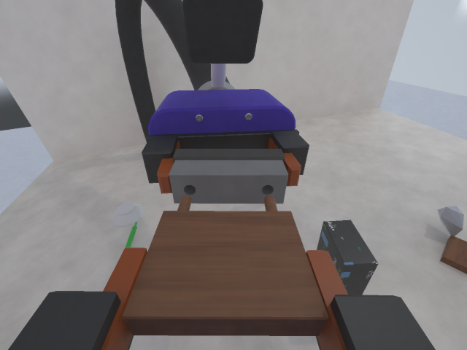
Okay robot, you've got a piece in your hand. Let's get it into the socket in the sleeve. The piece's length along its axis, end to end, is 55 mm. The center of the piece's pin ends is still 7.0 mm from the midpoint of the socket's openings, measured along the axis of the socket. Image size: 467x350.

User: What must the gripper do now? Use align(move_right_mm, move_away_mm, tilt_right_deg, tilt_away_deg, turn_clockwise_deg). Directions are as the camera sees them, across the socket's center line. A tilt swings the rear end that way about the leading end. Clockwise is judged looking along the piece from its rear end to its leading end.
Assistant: align(0.4, -0.1, 0, 0, 0)
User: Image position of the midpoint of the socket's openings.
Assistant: (228, 190)
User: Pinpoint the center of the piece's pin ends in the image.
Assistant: (227, 198)
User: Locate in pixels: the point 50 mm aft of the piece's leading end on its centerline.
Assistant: (225, 308)
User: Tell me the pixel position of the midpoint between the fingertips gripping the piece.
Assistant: (226, 258)
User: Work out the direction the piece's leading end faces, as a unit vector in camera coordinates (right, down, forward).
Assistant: [0.00, -0.53, 0.85]
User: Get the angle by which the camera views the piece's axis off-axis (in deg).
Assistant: 39.2°
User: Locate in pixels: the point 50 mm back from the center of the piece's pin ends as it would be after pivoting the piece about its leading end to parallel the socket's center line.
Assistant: (225, 308)
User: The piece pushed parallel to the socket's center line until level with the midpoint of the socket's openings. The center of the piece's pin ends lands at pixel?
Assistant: (227, 190)
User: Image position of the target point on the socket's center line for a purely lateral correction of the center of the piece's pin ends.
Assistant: (228, 198)
